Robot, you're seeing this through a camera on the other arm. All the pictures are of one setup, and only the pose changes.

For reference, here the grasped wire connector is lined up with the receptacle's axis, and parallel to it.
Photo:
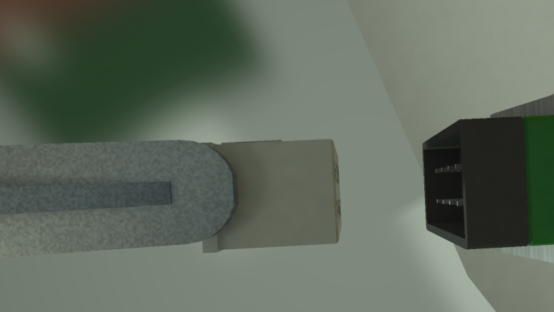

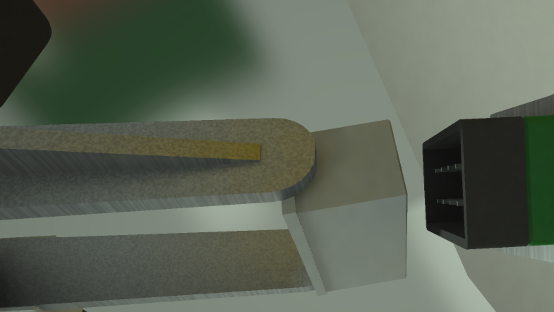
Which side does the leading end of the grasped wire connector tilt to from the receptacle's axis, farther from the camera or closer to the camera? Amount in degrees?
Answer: 0°
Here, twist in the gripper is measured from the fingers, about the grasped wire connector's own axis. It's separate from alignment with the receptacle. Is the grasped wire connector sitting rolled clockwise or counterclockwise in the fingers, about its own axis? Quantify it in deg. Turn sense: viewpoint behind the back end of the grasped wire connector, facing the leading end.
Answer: 0°
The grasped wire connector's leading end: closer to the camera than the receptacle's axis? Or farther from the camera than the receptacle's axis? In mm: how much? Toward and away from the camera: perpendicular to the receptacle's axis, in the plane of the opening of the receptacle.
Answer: Farther, 5.3 mm

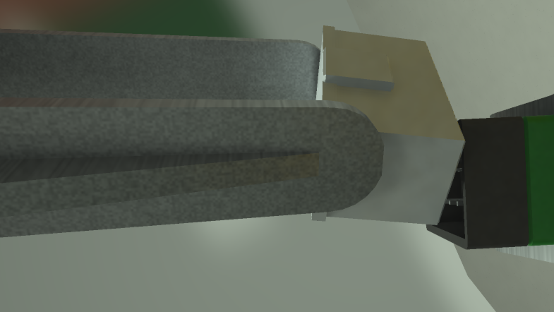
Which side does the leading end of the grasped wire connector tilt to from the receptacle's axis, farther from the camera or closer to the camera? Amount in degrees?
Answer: Farther, 6°
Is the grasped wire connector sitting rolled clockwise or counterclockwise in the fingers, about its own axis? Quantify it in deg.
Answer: Clockwise, 12°
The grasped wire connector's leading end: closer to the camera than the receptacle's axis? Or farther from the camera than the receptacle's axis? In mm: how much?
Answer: Closer, 4.2 mm

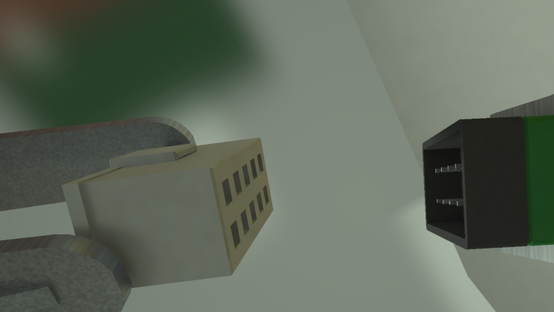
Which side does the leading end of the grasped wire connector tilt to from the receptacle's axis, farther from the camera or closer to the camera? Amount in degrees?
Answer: Closer, 2°
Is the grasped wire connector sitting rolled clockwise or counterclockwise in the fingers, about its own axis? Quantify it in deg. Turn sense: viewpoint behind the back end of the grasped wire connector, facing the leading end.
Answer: Counterclockwise, 18°
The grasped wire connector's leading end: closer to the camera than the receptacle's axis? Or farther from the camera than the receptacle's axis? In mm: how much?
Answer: Closer, 5.6 mm

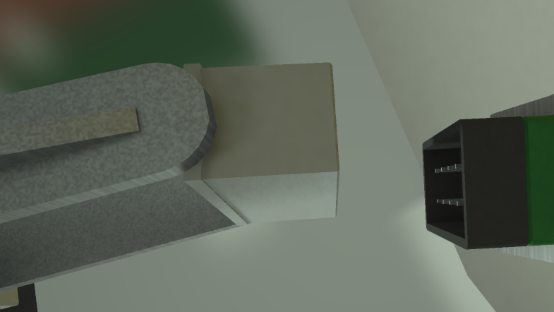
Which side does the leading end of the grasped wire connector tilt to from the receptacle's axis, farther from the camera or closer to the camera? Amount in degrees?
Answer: Farther, 3°
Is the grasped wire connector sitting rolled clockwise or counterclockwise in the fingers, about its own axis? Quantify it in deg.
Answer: 0°
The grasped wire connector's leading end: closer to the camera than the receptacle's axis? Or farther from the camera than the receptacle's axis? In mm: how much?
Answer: Closer, 6.4 mm

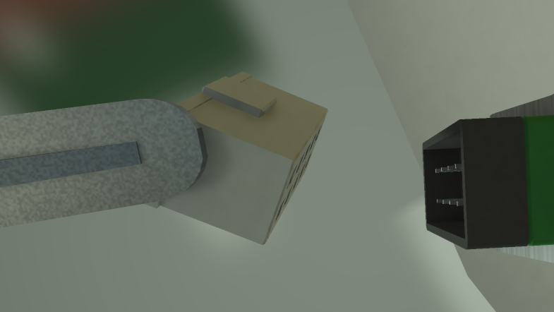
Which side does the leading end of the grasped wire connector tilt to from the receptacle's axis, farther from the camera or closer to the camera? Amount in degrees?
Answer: Farther, 2°
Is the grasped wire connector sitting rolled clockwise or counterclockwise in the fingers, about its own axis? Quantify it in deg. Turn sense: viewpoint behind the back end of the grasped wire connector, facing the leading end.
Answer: Clockwise, 14°
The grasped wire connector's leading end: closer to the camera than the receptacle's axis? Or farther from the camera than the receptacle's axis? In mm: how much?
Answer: Farther, 2.1 mm

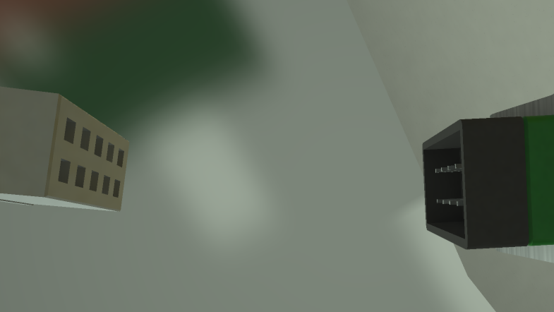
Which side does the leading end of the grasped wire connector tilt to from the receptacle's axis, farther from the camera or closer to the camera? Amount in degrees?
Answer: Farther, 7°
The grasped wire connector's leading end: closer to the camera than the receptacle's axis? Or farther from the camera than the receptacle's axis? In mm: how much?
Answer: Farther, 0.7 mm

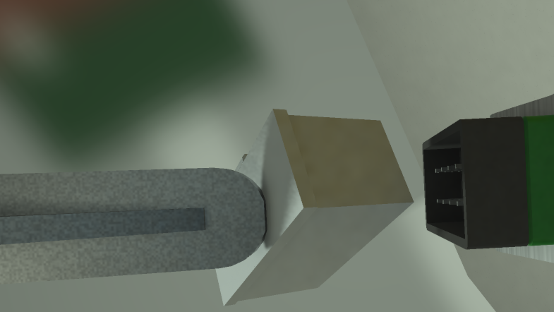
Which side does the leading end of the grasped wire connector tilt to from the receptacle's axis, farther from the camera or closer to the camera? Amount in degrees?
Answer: Farther, 33°
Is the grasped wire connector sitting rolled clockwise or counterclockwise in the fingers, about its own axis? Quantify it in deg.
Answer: Counterclockwise, 30°
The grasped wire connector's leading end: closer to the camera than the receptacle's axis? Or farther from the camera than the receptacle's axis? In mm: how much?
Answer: Farther, 0.5 mm
